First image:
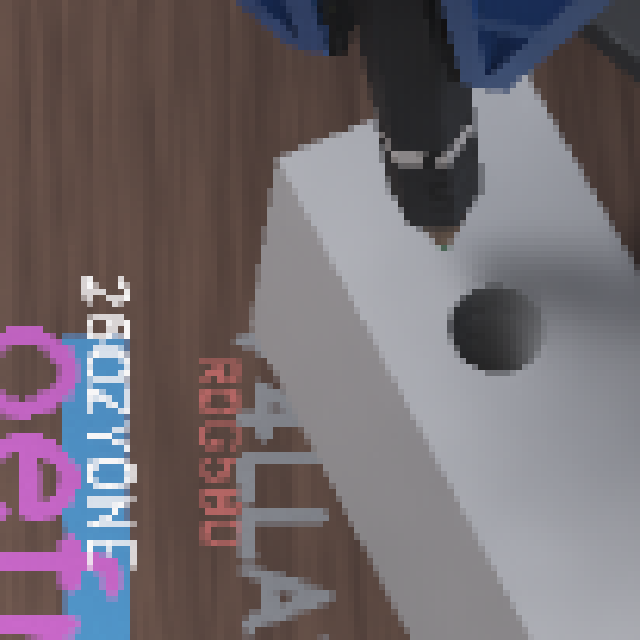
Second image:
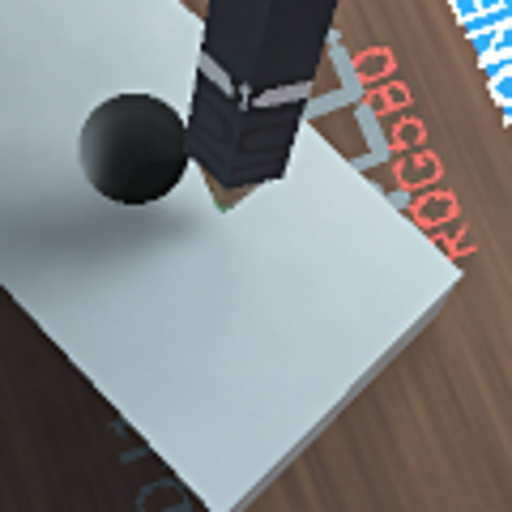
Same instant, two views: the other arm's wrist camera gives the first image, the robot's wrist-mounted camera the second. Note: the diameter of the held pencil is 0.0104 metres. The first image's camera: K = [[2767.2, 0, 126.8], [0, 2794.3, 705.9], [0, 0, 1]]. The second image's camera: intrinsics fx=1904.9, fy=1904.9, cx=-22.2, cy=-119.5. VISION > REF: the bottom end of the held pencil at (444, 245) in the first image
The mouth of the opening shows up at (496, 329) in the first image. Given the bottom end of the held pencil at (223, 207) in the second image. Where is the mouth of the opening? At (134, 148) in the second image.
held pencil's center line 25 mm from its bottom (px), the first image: (432, 166)
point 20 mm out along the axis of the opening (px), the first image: (525, 246)
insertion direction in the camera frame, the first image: [-0.03, 0.32, 0.95]
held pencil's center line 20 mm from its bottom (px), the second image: (241, 130)
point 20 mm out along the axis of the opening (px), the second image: (112, 111)
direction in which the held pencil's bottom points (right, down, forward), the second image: [0.03, 0.49, 0.87]
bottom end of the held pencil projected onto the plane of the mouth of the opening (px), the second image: (224, 212)
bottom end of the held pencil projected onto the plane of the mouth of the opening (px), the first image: (440, 259)
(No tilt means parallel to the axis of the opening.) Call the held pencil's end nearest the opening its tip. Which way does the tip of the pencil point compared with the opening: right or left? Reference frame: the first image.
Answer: Right
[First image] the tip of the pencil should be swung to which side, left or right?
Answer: left
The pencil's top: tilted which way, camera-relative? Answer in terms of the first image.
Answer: Toward the camera.
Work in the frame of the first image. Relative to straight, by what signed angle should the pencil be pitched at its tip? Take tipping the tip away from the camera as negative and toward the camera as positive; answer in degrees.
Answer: +12°
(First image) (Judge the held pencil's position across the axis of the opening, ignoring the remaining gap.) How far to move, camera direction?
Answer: 6.6 mm toward the camera.
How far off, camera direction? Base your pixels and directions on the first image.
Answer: 6.6 mm too far from the camera.
